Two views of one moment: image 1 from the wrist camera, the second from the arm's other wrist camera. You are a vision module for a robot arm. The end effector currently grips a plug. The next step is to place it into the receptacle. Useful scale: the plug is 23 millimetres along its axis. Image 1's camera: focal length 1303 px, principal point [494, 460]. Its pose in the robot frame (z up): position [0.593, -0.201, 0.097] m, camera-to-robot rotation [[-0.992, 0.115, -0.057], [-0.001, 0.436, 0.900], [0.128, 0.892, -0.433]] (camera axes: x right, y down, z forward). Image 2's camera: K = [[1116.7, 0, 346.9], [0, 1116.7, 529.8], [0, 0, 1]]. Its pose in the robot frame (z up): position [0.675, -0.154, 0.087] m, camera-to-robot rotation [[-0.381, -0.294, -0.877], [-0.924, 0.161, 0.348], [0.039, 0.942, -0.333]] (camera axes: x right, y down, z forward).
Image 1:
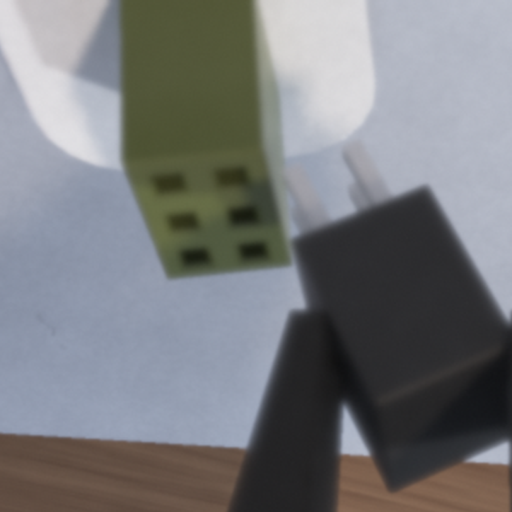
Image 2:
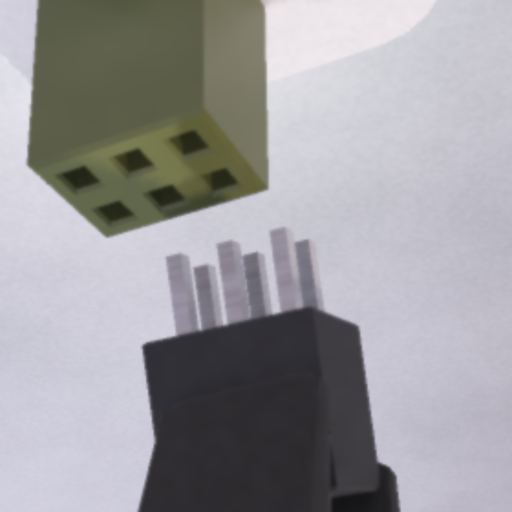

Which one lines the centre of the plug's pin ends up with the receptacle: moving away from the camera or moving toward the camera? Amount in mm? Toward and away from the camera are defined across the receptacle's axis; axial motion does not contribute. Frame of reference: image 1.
away, 4.3 mm
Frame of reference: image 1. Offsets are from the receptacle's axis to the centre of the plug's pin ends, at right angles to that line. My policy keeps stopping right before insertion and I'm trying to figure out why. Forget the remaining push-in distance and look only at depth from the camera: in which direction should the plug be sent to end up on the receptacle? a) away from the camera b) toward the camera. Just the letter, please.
a
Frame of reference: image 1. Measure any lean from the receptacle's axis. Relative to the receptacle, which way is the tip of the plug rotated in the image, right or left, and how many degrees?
Left, 19 degrees
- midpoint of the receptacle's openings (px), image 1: [212, 220]
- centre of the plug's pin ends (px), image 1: [329, 198]
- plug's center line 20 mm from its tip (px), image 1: [434, 393]
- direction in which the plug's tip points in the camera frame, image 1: [-0.45, -0.82, 0.36]
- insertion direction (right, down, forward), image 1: [-0.13, -0.89, 0.43]
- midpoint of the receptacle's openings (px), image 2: [150, 181]
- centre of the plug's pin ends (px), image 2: [241, 249]
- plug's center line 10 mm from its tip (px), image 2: [256, 360]
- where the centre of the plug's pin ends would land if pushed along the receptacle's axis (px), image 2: [240, 235]
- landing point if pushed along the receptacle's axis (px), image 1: [328, 185]
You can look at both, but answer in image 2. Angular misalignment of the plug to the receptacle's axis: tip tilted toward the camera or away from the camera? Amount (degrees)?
toward, 18°
